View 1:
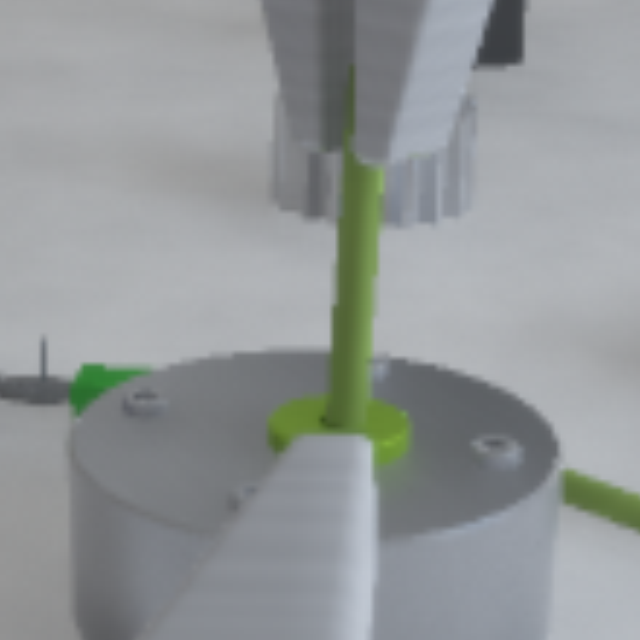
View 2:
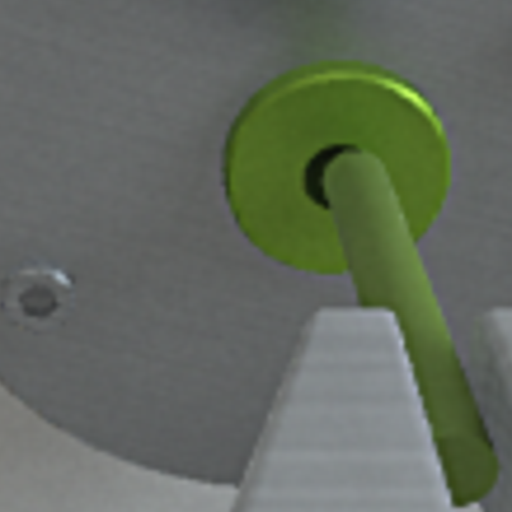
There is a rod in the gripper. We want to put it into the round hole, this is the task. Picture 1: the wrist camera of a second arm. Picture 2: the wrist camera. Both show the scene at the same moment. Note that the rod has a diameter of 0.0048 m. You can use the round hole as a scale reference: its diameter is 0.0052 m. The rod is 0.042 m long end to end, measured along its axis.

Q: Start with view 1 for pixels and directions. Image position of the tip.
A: x=346, y=420
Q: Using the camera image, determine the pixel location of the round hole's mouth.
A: x=339, y=419
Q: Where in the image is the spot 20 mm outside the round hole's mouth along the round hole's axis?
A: x=344, y=258
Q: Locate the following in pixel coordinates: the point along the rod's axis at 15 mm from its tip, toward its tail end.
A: x=354, y=298
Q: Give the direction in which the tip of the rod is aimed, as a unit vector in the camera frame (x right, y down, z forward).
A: [-0.08, 0.96, 0.27]
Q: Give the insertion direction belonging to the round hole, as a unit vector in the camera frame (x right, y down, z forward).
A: [-0.05, 0.95, 0.31]
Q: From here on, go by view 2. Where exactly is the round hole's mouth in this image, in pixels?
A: x=338, y=177
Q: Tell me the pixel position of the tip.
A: x=354, y=179
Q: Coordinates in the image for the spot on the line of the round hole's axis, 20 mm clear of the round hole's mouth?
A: x=377, y=307
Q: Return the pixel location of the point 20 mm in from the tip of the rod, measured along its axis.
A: x=395, y=297
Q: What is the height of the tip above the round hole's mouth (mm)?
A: 0.3
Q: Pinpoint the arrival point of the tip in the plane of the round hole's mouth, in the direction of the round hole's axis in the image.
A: x=354, y=178
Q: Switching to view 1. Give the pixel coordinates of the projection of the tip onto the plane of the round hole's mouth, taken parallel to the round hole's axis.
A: x=346, y=422
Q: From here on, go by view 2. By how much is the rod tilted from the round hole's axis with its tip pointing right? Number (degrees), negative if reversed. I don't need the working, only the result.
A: -1
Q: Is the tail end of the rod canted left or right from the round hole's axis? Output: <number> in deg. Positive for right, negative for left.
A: +1
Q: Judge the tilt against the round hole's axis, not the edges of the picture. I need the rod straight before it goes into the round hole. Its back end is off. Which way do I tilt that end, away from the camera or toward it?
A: Away from the camera.
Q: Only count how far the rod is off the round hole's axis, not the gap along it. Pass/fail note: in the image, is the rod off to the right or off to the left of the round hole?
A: Off to the right
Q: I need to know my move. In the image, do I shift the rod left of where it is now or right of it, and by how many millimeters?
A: Left of it, 1.1 mm
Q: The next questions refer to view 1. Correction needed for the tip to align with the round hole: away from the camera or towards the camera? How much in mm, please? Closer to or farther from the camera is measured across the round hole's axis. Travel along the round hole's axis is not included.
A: 0.8 mm away
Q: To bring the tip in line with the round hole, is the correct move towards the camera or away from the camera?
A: away
